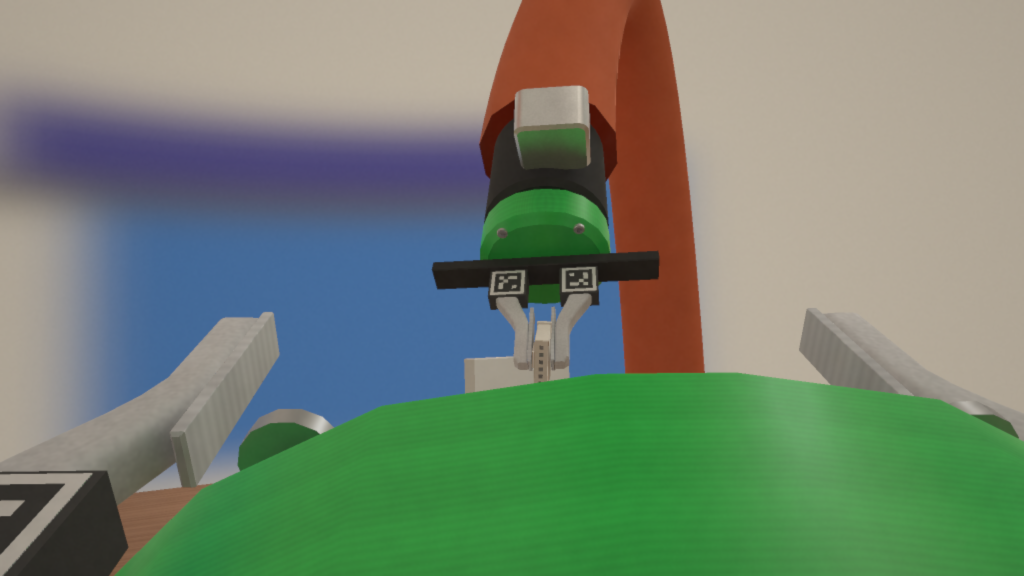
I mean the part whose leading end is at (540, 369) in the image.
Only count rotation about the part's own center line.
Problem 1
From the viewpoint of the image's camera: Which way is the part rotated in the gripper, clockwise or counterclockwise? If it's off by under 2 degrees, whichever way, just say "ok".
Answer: Clockwise
